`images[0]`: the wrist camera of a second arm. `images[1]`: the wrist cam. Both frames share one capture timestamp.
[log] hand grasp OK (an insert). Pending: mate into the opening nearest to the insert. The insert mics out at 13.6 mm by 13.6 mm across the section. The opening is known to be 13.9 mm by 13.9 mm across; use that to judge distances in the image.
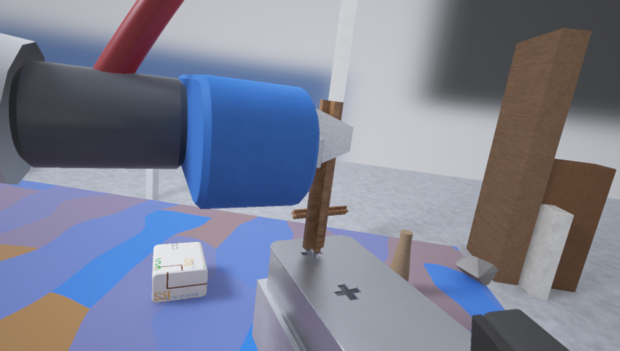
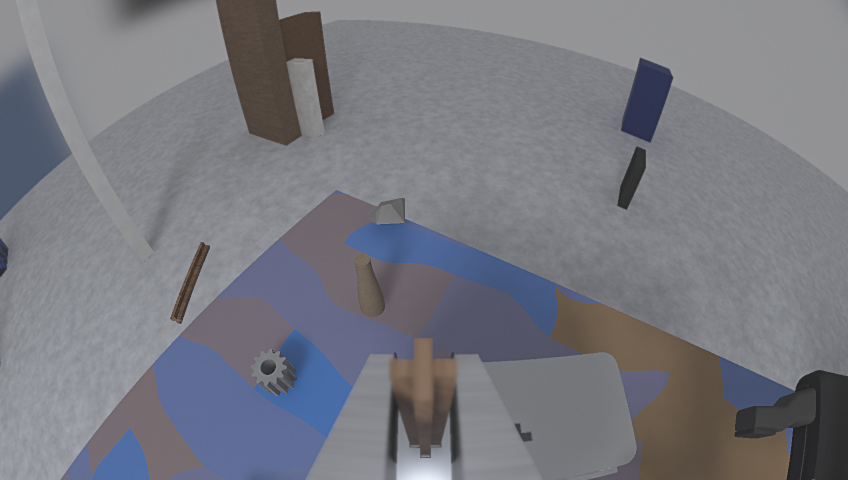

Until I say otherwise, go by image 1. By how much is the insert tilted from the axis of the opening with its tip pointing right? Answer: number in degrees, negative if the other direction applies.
0

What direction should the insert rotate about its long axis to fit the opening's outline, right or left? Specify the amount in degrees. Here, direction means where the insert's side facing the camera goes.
0 degrees
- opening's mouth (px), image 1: [312, 253]
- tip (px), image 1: [313, 247]
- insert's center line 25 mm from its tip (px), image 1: [317, 210]
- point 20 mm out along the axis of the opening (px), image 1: [316, 224]
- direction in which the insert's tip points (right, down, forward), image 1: [-0.12, 0.97, 0.22]
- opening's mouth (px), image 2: [425, 442]
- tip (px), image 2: [425, 441]
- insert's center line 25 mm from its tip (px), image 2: [425, 431]
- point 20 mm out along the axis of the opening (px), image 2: [425, 435]
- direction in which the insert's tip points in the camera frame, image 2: [0.01, 0.69, 0.73]
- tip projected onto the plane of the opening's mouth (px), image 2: [425, 442]
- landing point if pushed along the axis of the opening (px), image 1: [312, 253]

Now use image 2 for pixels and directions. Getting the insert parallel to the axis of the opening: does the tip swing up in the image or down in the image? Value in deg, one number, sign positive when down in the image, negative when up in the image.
0
